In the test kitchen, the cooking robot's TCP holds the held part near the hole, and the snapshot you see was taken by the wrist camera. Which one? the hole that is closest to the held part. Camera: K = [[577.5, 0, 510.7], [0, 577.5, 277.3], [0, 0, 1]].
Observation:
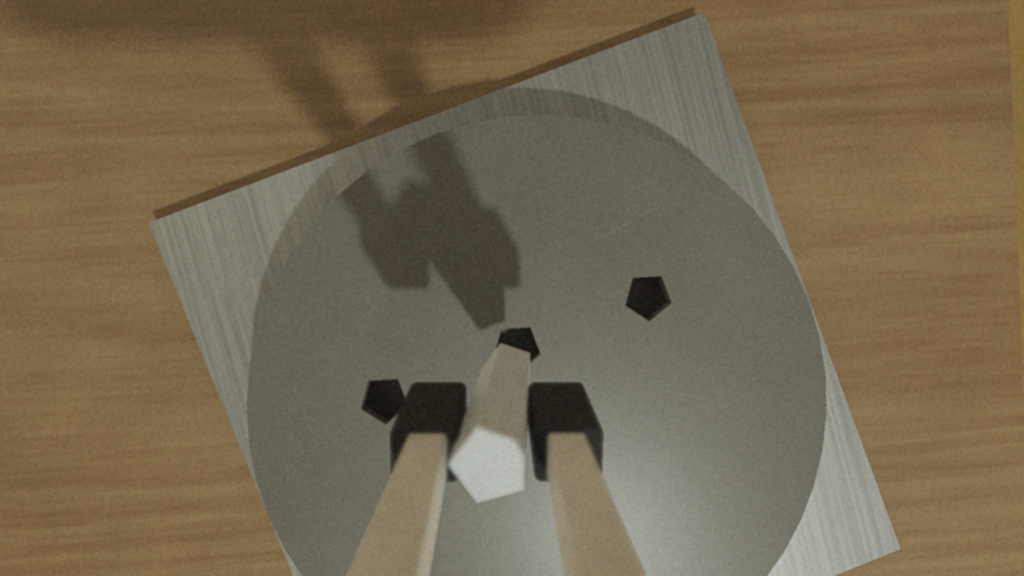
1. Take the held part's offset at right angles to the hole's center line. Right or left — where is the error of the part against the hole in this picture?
Left
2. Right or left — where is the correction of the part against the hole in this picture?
Right
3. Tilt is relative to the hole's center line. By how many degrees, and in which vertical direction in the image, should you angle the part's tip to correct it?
6° down
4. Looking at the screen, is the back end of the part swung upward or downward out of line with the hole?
downward
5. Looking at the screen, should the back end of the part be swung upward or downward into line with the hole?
upward
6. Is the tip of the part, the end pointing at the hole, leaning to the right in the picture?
Yes
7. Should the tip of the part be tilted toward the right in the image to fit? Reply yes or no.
no
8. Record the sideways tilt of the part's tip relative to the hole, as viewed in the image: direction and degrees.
Right, 5°
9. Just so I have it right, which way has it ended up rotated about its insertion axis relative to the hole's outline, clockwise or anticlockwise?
Clockwise
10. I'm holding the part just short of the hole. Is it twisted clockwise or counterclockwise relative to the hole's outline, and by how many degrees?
Clockwise, 21 degrees.
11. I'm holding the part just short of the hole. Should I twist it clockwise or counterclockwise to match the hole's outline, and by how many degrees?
Counterclockwise, 21 degrees.
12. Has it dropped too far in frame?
Yes
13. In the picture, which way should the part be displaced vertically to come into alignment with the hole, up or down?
Up
